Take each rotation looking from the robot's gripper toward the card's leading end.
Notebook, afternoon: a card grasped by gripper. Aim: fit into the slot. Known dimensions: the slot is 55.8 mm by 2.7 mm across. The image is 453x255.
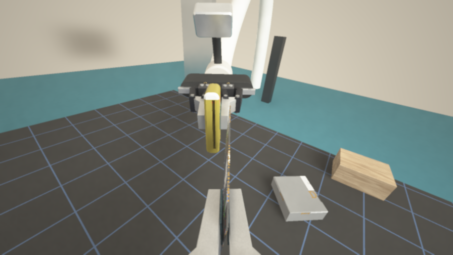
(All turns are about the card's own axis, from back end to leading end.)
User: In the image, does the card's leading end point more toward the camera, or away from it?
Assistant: away
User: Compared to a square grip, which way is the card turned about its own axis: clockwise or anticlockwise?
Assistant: clockwise
